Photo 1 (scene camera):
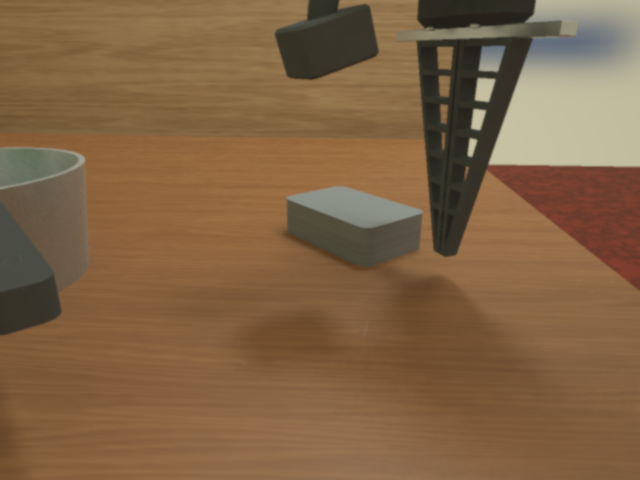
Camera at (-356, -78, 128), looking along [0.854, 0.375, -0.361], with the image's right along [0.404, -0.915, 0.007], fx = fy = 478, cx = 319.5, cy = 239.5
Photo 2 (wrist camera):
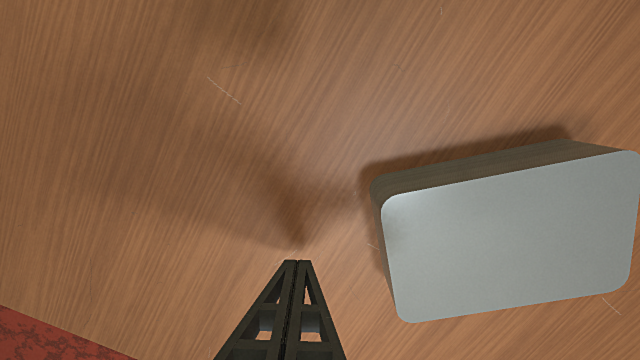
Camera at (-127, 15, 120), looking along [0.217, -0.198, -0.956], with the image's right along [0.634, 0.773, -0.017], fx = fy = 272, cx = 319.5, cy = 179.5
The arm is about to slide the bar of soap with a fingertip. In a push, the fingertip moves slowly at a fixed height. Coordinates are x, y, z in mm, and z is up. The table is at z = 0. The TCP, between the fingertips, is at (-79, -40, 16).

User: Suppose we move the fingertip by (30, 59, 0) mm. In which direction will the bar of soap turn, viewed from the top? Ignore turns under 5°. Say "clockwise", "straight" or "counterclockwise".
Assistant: straight

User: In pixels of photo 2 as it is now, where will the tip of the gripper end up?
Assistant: (447, 240)

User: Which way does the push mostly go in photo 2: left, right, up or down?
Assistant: right
